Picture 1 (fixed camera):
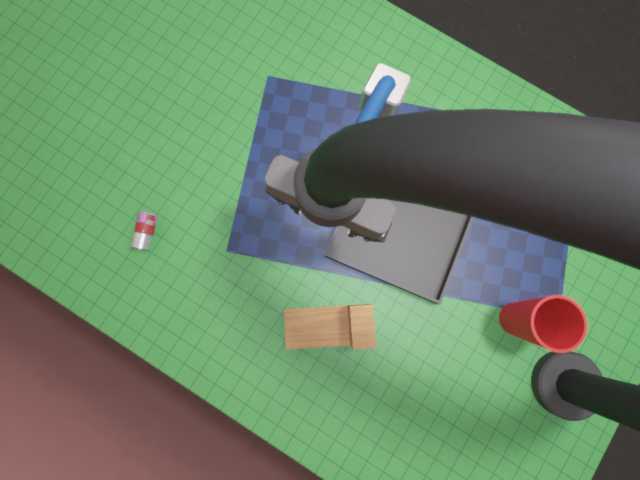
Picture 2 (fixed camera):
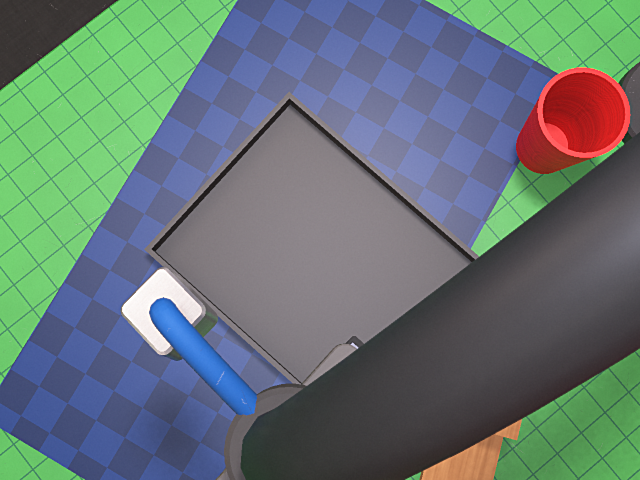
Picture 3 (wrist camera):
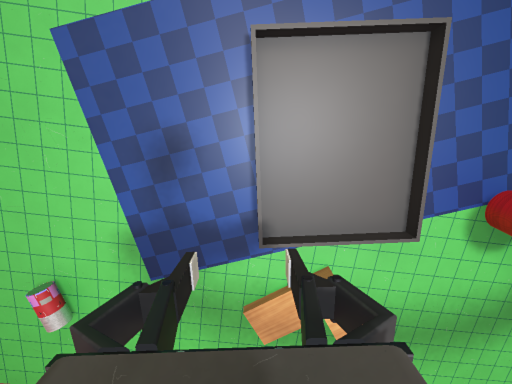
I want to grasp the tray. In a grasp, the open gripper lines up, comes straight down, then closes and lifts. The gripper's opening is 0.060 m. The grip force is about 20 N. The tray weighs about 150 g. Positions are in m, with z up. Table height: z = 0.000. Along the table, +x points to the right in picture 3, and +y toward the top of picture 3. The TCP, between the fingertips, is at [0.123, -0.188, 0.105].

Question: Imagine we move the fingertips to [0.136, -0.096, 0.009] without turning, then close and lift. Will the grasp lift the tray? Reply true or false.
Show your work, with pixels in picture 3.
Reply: Open fingertips: [227, 128] and [288, 126]
Their height above the table: 0.009 m
Way in: clear.
The fingers overlap it by 0.012 m from their tips.
Width at the pads: 0.003 m
Once gripped, the pads press on it head-on.
Weight: about 150 g
Center of mass: [338, 144], 0.087 m horizontally from the middle of where it's gripped
The pads can hold that.
Answer: true

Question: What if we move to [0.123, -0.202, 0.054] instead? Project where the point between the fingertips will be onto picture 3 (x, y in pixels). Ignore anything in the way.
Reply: [244, 247]

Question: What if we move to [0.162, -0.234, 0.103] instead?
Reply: [294, 317]

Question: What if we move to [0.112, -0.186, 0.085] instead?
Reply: [228, 246]

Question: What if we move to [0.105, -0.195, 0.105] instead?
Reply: [216, 272]
